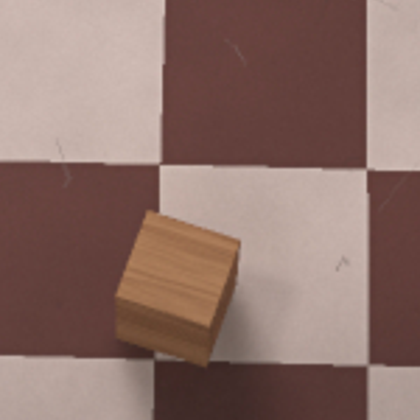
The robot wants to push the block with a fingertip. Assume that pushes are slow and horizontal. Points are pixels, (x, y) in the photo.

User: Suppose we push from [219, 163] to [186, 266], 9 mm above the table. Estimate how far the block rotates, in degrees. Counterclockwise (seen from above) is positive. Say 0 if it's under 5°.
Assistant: 0
